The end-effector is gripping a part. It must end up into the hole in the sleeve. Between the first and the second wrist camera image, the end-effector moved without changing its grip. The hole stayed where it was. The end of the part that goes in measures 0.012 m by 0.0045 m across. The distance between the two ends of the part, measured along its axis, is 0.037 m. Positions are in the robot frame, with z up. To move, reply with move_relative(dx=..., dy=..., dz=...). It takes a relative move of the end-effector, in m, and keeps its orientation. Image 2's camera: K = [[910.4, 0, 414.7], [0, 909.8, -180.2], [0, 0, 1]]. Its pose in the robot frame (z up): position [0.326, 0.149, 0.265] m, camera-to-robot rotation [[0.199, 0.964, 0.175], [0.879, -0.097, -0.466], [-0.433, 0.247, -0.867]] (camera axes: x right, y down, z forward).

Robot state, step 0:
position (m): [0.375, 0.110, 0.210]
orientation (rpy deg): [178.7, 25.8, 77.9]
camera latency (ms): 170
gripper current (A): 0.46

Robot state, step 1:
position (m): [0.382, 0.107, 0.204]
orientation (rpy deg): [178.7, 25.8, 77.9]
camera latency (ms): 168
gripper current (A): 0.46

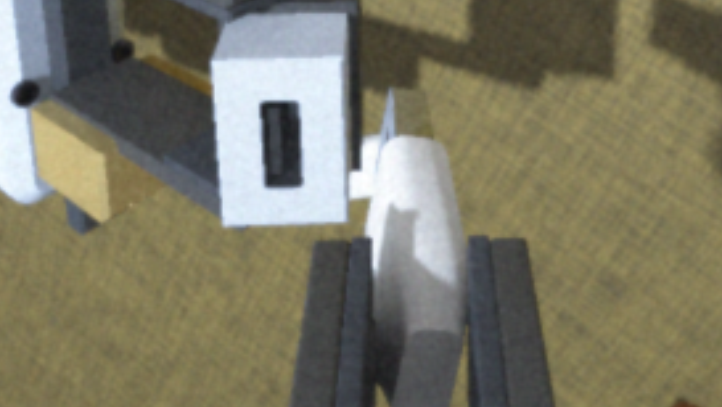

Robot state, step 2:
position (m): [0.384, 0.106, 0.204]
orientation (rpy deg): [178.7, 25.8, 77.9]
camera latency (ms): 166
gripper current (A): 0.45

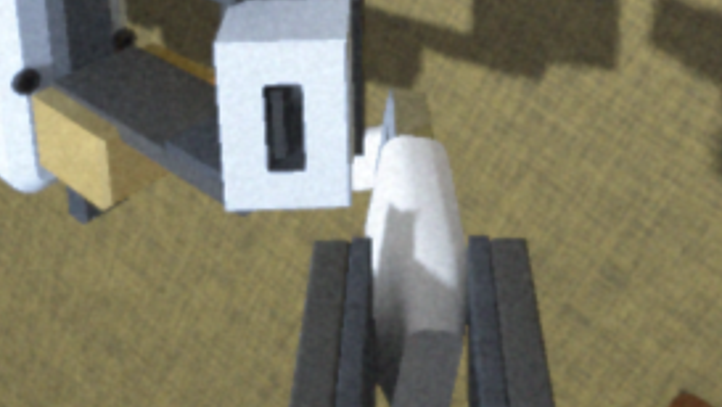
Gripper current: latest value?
0.45 A
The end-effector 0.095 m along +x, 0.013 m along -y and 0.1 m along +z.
move_relative(dx=0.095, dy=-0.013, dz=0.100)
